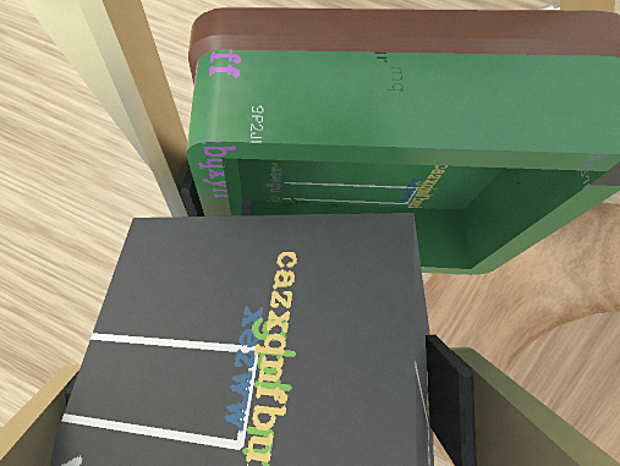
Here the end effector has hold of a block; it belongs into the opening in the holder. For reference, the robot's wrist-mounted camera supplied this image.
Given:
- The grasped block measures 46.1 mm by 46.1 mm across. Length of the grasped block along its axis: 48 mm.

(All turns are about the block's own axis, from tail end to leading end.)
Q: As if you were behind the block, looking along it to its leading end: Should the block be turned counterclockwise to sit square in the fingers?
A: no
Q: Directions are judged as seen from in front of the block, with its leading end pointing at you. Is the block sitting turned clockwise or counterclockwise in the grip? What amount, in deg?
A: clockwise, 15 degrees
